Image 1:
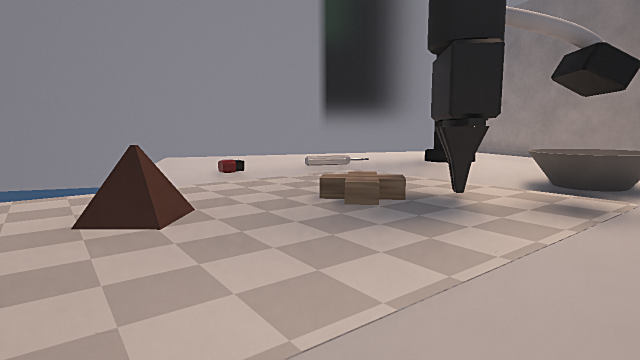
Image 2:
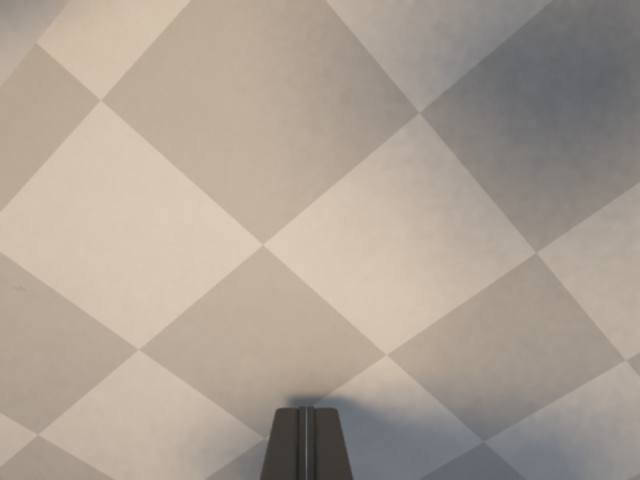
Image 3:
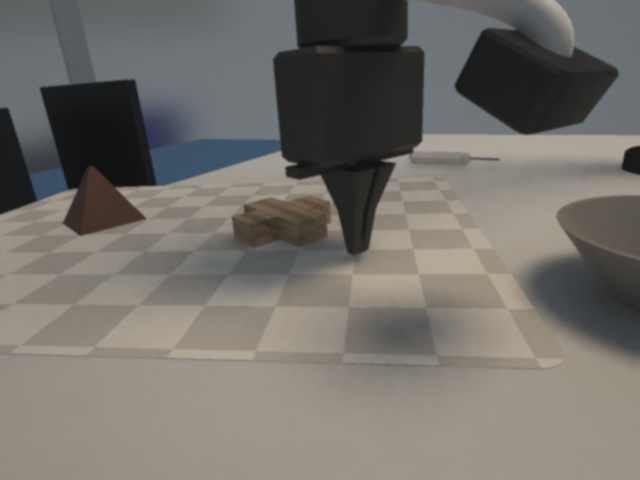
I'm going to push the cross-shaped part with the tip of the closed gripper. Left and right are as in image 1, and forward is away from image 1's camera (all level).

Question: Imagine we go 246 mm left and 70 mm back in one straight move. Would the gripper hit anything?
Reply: Yes.
